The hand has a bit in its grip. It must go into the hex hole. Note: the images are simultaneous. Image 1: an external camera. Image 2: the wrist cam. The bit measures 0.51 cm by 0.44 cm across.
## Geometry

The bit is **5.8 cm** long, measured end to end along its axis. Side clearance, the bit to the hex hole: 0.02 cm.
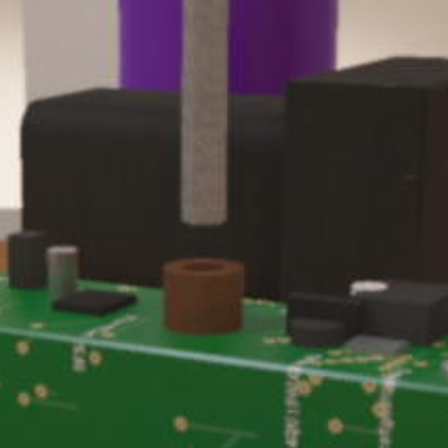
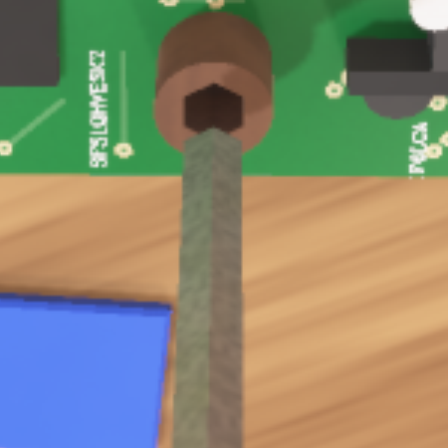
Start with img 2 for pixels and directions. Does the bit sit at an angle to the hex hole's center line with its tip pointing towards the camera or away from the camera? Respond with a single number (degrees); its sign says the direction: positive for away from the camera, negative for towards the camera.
-0.2
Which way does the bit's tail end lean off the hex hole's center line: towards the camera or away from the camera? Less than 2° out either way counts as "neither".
neither
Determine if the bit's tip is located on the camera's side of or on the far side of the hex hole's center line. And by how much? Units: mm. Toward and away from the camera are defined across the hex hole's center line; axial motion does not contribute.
Camera's side, 0.1 mm
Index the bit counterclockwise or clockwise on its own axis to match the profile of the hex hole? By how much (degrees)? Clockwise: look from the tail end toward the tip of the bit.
0.0°
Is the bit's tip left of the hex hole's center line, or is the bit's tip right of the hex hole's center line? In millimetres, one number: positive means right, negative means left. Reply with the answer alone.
0.0
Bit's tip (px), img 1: (203, 223)
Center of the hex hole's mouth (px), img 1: (203, 267)
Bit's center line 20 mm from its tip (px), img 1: (204, 48)
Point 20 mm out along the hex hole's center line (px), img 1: (204, 94)
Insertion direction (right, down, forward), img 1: [0.01, 0.96, 0.29]
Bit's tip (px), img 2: (212, 151)
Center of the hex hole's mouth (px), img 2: (213, 111)
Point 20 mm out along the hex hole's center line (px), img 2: (209, 285)
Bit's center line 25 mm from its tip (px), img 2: (208, 393)
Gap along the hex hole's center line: 5.2 mm
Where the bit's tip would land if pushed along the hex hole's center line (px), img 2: (213, 111)
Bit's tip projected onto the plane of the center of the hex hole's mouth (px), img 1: (203, 266)
